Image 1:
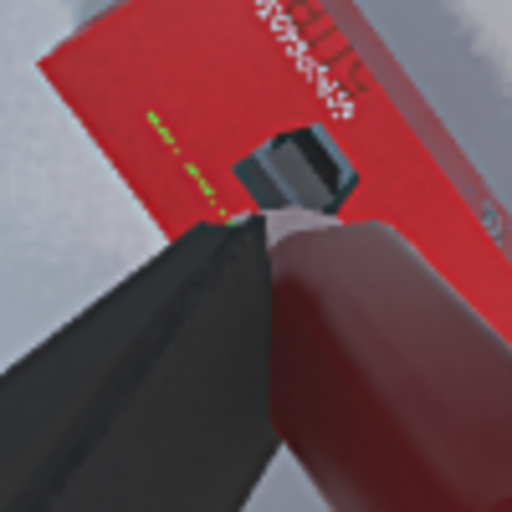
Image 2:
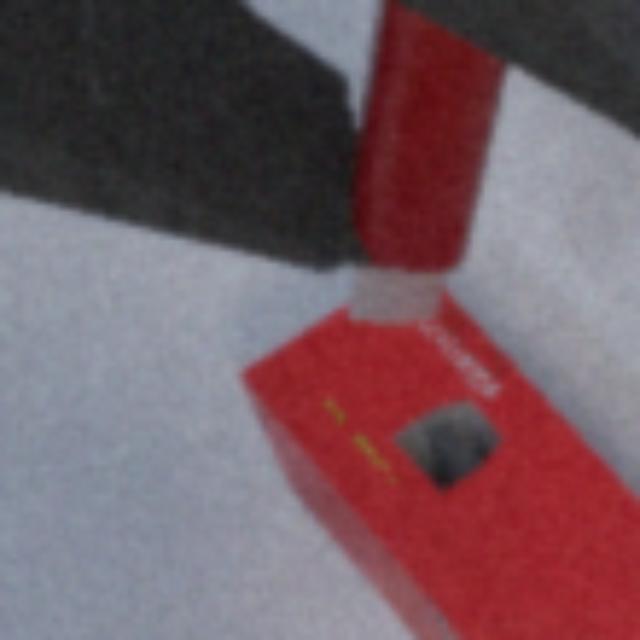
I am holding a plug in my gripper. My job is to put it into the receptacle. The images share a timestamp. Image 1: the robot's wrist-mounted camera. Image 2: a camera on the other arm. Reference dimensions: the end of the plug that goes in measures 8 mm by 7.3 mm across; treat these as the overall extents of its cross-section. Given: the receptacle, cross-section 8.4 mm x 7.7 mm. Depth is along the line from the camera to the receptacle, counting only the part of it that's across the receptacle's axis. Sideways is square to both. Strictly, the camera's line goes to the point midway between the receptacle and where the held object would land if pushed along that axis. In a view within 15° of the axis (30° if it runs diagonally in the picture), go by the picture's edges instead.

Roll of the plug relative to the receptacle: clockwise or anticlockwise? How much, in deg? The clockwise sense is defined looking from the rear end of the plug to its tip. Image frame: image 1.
Clockwise, 35.7°

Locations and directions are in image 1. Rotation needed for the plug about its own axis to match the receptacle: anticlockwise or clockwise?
Anticlockwise

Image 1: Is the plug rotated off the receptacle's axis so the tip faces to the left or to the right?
Left

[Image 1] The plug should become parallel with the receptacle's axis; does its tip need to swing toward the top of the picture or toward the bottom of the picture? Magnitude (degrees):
Down, 6.0°

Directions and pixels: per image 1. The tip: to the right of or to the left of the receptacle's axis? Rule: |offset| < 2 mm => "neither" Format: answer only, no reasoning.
neither

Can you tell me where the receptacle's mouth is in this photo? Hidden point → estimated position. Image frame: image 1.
(300, 179)

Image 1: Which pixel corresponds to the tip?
(282, 260)

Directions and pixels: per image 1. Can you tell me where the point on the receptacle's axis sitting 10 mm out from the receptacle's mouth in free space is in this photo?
(290, 206)

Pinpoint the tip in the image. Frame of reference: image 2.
(395, 284)

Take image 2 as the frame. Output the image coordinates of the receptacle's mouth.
(451, 442)

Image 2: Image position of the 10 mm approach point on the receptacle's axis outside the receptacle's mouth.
(427, 378)

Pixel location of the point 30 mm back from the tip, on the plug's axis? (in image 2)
(432, 83)

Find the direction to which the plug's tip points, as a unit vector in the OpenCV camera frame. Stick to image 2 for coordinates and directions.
[-0.26, 0.50, 0.82]

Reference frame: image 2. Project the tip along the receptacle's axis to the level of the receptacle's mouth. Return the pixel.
(457, 448)

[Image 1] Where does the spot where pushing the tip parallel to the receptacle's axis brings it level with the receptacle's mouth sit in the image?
(307, 187)
